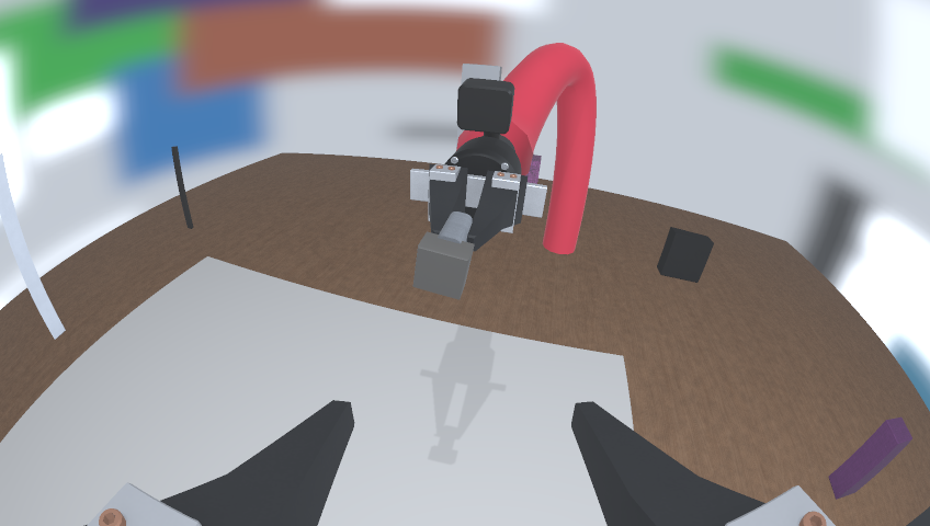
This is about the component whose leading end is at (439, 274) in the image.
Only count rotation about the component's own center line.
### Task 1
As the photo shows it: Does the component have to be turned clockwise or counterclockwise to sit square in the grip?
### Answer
Counterclockwise
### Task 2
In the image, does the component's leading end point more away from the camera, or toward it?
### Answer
Toward
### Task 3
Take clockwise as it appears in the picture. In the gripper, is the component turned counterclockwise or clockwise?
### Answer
Clockwise
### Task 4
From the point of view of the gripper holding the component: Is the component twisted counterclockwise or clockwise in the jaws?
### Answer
Counterclockwise
